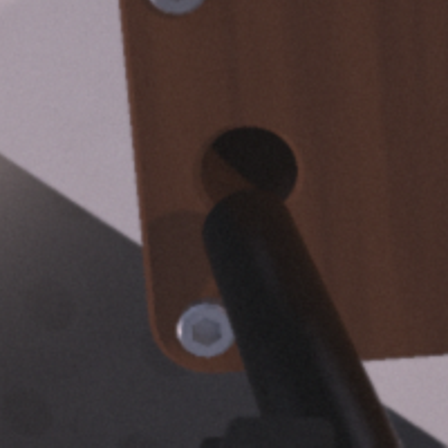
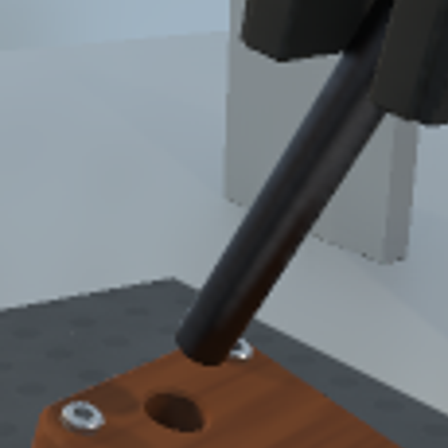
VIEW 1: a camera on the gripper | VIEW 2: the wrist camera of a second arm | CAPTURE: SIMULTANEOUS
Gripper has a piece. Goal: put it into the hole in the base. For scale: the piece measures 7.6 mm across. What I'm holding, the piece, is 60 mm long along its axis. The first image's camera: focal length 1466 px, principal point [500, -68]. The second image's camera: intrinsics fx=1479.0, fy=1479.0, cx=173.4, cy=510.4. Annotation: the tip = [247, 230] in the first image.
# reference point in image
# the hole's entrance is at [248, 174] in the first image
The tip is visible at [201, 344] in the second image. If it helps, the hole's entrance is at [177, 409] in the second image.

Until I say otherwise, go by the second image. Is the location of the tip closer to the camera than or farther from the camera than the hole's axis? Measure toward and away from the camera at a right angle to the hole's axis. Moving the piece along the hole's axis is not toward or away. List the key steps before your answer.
The second image: tip at [201, 344], hole at [177, 409]
The first image: tip at [247, 230], hole at [248, 174]
Let g be the gap along the axis, d the offset away from the second image's camera, and s the offset to the right in the second image
s ≈ 0.4 mm
In the second image it looks 9.1 mm out along the axis: 0.84 g + 0.55 d = 9.1
In the first image it looks 4.6 mm out along the axis: 0.38 g - 0.66 d - 0.65 s = 4.6
Solving: g = 11.4 mm, d = -0.8 mm
Answer: Closer
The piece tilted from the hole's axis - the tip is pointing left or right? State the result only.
Left
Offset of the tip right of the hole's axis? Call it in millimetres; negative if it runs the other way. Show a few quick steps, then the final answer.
Tip at [201, 344], hole at [177, 409]
Gap along the axis ≈ 11.3 mm
Pushed straight in, it lands at [179, 413]
Its miss has a component of 2.9 px right
Scale that way ≈ 7.39 px/mm
Offset = 2.9 / 7.39 = 0.4 mm
Answer: 0.4
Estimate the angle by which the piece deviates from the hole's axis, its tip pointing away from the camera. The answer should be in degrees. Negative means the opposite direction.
10
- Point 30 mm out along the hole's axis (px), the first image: [217, 335]
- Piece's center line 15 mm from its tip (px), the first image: [283, 318]
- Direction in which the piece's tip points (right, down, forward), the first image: [-0.33, -0.25, 0.91]
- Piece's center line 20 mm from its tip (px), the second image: [269, 235]
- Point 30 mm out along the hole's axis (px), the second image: [240, 215]
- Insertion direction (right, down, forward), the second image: [-0.26, 0.75, 0.60]
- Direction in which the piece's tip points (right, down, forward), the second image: [-0.40, 0.58, 0.71]
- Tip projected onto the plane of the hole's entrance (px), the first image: [257, 178]
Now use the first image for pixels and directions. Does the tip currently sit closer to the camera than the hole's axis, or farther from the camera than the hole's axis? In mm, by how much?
0.3 mm farther
